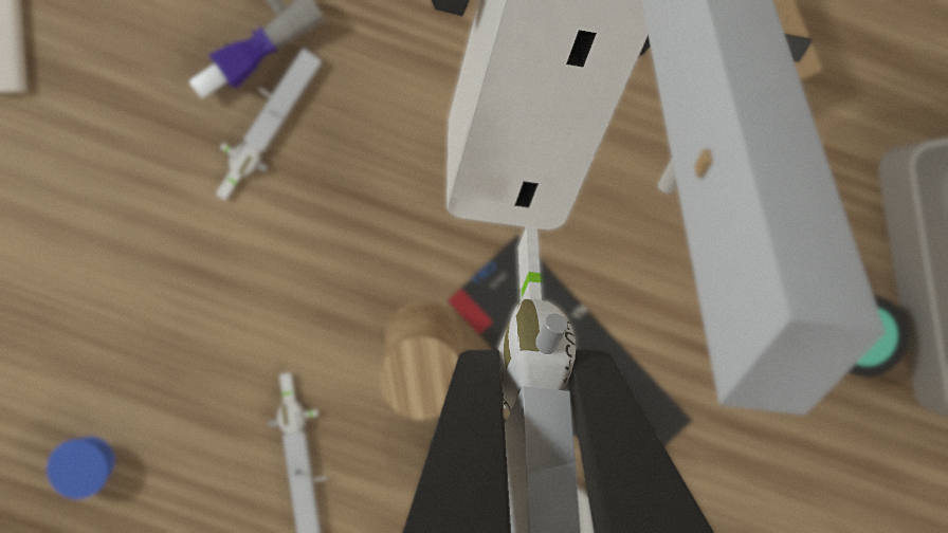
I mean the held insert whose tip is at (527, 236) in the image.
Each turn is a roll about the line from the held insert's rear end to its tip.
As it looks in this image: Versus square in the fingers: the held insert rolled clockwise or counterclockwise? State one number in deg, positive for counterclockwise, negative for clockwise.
-12
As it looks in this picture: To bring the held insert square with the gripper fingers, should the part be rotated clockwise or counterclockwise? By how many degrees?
counterclockwise, 12°
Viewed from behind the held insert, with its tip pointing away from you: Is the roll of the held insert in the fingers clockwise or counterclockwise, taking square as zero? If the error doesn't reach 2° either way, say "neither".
clockwise
